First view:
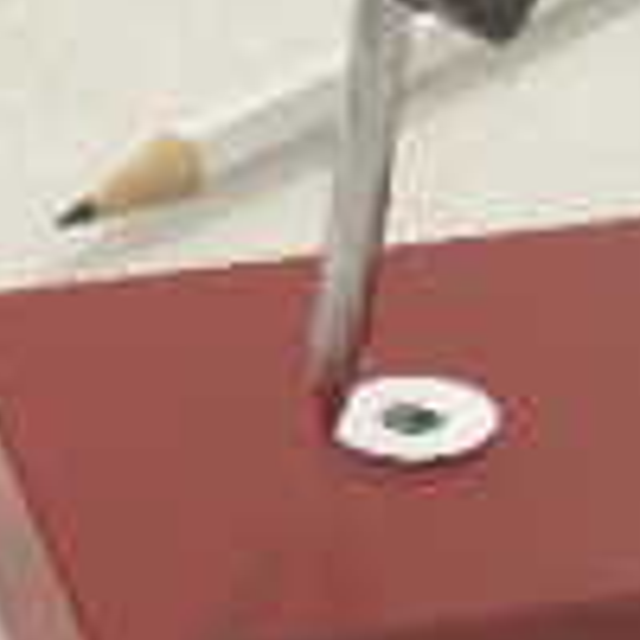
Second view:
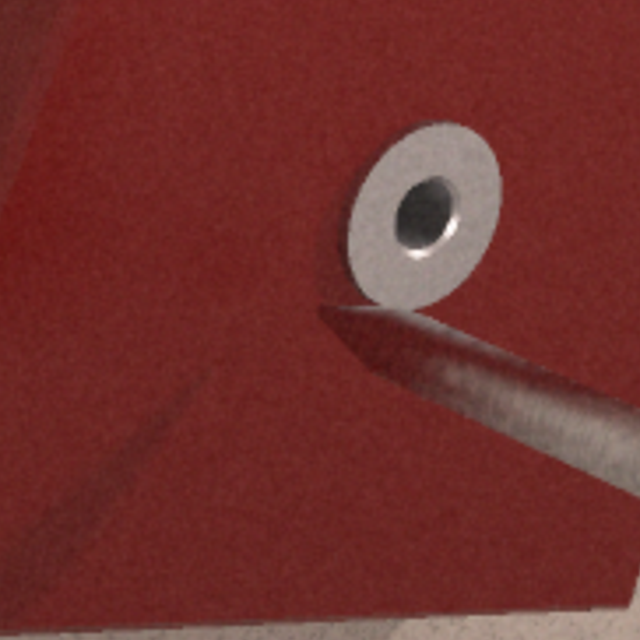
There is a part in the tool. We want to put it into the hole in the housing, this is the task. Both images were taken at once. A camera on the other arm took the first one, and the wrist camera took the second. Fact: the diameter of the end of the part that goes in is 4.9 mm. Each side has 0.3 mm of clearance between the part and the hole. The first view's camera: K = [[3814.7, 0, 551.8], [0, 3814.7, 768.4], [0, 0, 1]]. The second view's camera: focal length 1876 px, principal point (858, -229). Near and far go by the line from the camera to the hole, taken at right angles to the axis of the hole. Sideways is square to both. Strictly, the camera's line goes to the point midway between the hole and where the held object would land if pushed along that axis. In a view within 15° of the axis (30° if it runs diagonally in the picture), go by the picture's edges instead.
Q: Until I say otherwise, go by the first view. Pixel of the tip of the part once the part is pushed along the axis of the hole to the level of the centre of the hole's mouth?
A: (327, 470)
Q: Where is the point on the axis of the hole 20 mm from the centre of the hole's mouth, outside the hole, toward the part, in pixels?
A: (413, 202)
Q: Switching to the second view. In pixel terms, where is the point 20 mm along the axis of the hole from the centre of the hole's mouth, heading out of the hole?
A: (603, 294)
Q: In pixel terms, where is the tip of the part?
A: (319, 309)
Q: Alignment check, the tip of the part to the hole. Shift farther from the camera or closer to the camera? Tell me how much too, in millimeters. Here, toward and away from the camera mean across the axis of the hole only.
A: farther, 7.7 mm
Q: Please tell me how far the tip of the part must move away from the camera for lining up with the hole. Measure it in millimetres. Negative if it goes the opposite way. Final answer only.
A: 7.7
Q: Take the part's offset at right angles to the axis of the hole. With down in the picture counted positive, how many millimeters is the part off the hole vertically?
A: 9.3 mm
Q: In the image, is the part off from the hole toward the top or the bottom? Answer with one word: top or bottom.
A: bottom
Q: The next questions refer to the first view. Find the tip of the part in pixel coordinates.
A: (327, 441)
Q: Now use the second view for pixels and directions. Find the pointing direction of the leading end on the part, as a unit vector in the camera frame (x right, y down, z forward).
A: [-0.84, -0.16, 0.52]
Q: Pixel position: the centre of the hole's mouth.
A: (427, 216)
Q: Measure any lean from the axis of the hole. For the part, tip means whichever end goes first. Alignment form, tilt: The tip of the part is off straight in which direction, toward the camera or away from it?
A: The tip is off straight by 7° toward the camera.
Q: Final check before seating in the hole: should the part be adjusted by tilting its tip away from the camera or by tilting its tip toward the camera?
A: It should be adjusted by tilting its tip 7° away from the camera.
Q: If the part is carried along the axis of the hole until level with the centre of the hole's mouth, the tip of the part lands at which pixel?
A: (297, 298)
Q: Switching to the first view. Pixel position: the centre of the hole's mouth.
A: (412, 416)
